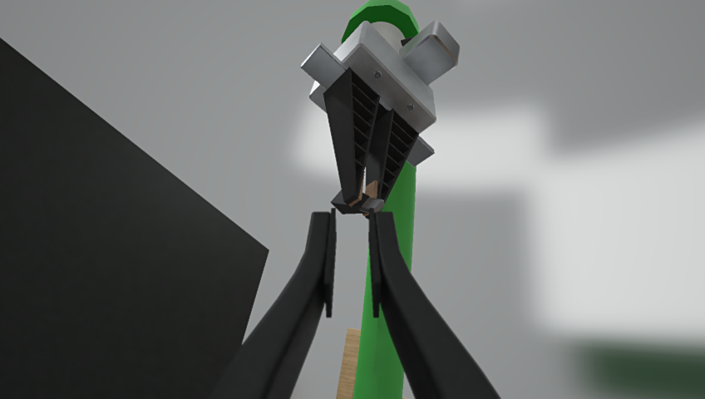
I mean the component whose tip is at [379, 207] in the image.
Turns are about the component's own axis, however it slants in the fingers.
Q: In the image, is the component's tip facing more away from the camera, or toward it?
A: toward

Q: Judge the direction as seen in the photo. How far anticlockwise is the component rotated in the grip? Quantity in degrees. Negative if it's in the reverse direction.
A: -9.1

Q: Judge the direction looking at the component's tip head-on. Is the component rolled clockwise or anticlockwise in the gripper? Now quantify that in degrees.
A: 9.1° clockwise

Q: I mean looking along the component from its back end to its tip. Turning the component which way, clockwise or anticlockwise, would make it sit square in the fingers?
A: clockwise
